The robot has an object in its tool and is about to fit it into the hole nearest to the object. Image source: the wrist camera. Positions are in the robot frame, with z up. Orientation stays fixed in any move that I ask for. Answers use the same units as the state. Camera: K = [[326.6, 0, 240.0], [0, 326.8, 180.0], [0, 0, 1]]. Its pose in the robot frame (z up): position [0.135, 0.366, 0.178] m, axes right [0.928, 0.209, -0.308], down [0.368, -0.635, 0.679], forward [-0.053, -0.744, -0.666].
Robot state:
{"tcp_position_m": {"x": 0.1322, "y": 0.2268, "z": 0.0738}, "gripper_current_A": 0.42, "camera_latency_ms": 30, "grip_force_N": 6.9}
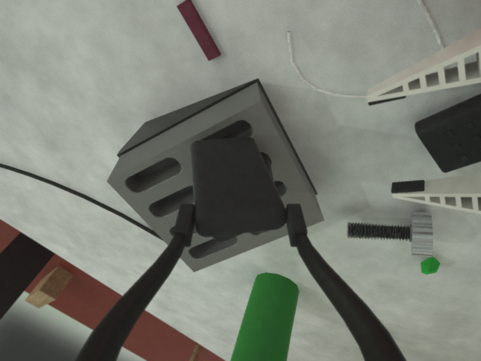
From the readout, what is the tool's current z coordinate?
0.0738 m
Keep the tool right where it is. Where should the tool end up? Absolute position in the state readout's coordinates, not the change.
{"x": 0.1322, "y": 0.2268, "z": 0.0738}
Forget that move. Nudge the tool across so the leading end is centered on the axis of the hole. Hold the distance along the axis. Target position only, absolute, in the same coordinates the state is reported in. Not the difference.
{"x": 0.1307, "y": 0.2288, "z": 0.0737}
